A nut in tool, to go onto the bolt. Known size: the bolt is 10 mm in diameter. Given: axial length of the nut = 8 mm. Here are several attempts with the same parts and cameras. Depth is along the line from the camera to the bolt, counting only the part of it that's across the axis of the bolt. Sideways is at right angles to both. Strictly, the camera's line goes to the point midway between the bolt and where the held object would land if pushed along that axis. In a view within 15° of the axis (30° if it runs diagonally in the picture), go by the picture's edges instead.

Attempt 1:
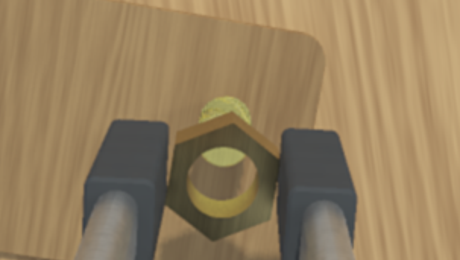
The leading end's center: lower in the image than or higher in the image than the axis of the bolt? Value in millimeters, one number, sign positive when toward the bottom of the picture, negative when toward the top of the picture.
-0.3

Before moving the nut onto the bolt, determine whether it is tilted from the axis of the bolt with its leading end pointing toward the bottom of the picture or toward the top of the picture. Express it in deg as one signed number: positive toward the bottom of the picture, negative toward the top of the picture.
-1

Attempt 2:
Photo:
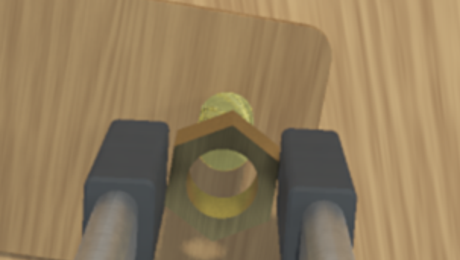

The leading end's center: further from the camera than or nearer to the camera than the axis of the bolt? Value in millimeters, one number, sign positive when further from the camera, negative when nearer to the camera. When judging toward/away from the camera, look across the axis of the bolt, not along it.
0.0

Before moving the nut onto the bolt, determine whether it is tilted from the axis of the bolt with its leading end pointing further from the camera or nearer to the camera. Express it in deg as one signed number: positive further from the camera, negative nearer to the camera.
0

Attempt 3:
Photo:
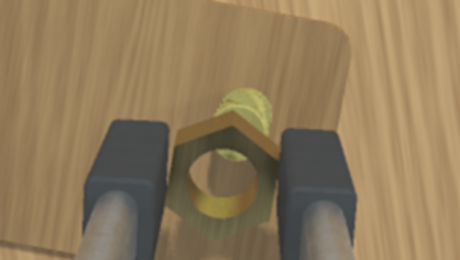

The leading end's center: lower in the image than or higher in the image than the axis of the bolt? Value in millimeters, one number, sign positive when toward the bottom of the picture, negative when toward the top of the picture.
2.6

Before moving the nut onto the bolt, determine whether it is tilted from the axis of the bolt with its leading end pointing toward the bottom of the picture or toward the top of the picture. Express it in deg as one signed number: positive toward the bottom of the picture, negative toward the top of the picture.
-4

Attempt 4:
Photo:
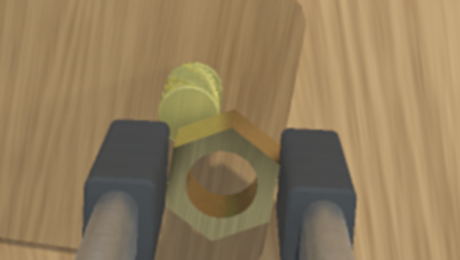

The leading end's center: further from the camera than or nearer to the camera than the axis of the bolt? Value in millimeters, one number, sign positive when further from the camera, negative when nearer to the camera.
6.5

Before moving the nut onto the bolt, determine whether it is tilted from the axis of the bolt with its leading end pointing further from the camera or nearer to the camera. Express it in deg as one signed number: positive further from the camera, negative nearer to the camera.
-3

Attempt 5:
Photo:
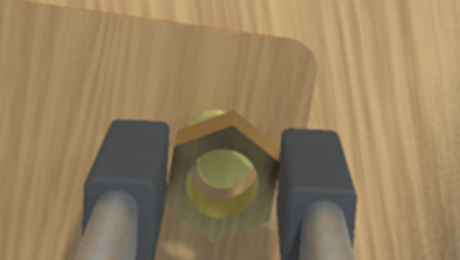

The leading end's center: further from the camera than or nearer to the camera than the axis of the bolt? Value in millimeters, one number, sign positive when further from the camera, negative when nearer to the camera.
-2.3
